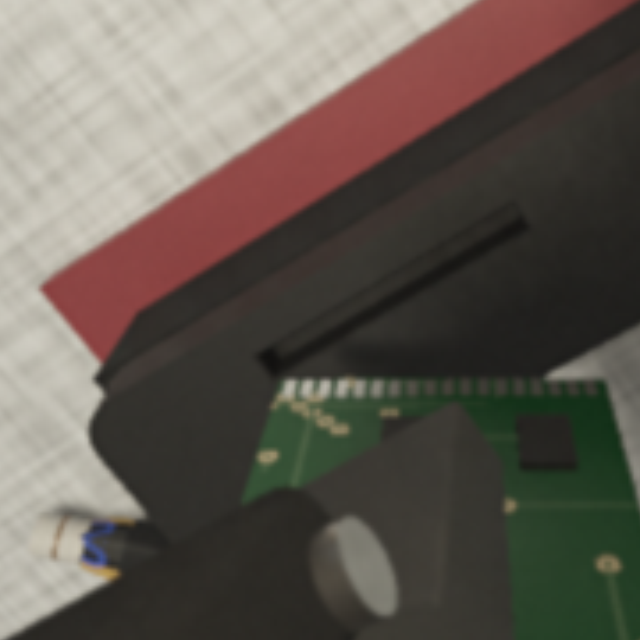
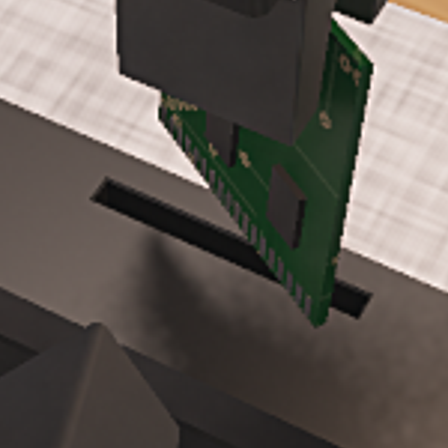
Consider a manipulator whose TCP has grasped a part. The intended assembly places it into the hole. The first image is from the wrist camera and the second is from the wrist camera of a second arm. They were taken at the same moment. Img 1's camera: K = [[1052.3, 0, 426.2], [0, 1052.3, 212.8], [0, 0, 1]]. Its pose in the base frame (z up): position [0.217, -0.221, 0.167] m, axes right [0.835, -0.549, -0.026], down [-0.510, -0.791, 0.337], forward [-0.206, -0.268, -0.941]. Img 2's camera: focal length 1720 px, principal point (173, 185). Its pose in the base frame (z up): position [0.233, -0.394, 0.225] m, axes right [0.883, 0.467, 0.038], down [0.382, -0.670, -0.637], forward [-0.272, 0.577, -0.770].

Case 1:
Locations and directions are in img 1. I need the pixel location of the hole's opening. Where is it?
(389, 295)
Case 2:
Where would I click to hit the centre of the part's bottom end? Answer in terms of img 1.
(442, 384)
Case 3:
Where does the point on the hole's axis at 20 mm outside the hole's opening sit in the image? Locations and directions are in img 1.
(378, 368)
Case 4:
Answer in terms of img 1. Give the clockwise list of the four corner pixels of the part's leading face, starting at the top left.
(281, 379), (605, 377), (604, 389), (282, 391)
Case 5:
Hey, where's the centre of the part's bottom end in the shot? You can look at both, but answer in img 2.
(238, 217)
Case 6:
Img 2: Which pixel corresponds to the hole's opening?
(228, 246)
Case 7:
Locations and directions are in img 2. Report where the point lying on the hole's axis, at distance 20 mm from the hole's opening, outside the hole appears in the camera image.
(238, 148)
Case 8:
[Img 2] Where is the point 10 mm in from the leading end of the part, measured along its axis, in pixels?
(244, 165)
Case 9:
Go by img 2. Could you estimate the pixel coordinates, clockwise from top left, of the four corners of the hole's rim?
(107, 179), (369, 295), (357, 316), (92, 198)
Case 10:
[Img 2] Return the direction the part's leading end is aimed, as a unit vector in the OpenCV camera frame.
[-0.04, 0.64, 0.77]
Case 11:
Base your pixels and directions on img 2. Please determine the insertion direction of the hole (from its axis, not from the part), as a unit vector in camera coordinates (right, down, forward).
[-0.04, 0.64, 0.77]
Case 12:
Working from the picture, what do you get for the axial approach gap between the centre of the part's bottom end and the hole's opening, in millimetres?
16.3 mm
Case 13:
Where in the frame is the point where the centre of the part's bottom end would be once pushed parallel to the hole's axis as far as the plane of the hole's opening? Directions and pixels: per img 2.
(230, 295)
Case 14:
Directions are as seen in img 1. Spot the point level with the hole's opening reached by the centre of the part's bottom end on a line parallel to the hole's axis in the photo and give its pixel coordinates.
(444, 322)
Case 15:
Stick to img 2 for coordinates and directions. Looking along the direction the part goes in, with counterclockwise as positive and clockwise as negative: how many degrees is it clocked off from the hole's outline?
-32°
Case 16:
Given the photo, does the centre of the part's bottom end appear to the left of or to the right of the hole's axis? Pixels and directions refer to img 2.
right
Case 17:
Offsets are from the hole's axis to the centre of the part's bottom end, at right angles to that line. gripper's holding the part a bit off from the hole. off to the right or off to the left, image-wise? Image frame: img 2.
to the right
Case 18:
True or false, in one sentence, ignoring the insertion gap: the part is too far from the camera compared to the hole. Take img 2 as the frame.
False, it is not too far from the camera.
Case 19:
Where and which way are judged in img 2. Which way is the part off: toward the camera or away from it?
Toward the camera, 8.0 mm.
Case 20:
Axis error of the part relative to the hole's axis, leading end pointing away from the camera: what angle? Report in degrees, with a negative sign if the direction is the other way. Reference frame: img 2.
0
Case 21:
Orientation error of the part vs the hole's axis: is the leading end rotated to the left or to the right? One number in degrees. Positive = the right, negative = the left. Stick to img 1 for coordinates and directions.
0
